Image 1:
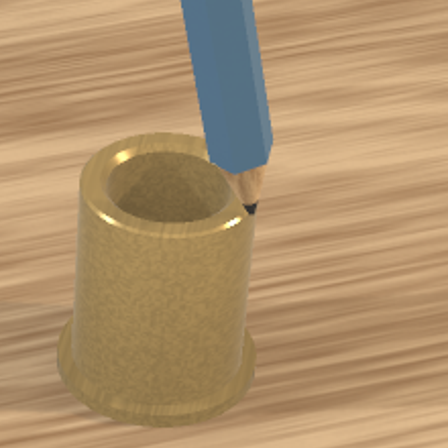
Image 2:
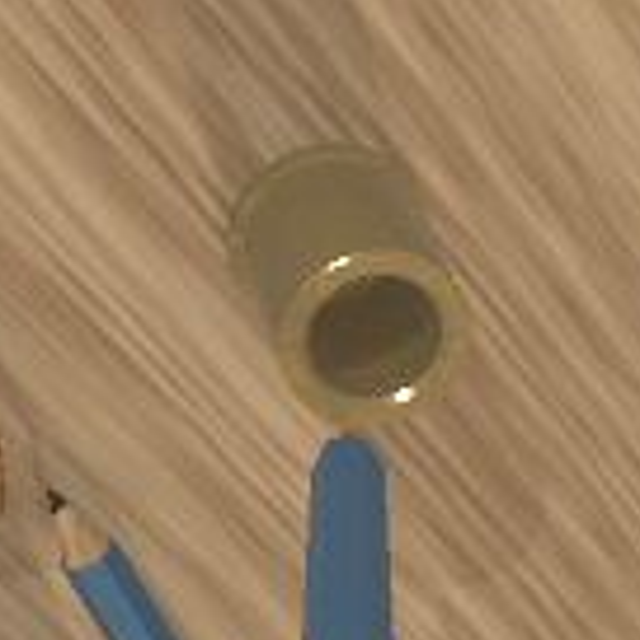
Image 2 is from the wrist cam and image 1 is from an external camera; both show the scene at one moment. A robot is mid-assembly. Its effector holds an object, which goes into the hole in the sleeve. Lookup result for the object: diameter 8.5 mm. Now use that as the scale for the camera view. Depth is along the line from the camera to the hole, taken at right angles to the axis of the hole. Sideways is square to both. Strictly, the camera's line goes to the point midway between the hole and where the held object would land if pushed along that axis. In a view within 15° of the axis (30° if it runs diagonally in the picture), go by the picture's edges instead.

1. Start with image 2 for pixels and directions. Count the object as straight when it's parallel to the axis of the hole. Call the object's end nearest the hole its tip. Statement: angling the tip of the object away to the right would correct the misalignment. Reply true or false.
false
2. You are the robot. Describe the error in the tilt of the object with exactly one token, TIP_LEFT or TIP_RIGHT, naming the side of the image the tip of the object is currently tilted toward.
TIP_RIGHT
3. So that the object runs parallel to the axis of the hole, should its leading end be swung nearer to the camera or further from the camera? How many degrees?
Nearer, 12 degrees
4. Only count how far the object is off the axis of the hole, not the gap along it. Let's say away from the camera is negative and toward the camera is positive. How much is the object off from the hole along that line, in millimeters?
-9.9 mm
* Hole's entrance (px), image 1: (169, 181)
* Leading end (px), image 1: (251, 212)
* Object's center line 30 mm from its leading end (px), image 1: (222, 38)
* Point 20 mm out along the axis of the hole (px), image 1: (178, 52)
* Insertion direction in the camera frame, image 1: [0.02, 0.75, 0.66]
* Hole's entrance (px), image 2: (377, 341)
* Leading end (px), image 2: (347, 432)
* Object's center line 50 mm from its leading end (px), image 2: (347, 627)
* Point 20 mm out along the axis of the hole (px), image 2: (416, 423)
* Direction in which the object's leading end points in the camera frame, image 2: [0.00, -0.25, 0.97]
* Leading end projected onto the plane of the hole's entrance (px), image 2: (347, 431)
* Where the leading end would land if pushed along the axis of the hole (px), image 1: (251, 214)
